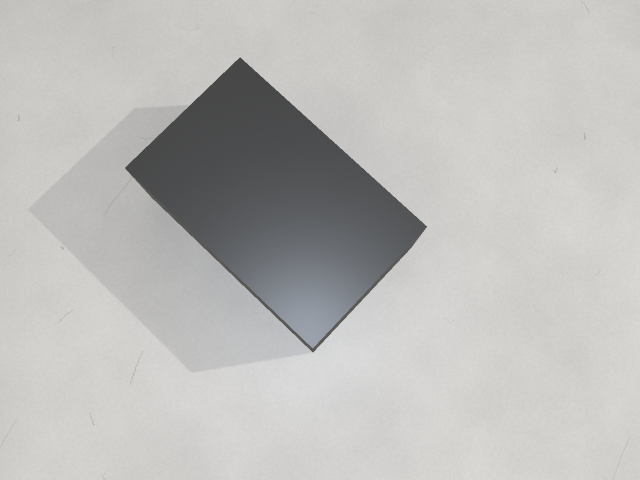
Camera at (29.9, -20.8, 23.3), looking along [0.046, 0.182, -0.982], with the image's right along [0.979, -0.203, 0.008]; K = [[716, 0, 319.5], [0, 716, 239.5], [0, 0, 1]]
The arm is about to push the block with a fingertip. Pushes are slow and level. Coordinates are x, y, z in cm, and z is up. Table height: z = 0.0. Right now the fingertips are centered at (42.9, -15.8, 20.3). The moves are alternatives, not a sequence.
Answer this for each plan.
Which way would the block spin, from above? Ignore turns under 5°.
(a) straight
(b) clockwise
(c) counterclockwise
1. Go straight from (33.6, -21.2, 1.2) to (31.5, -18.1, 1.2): a
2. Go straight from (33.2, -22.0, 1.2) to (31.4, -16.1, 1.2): c
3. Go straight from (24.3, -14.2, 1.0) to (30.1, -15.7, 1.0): b
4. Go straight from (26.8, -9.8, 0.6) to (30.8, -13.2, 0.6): b
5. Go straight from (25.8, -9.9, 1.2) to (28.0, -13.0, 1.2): a
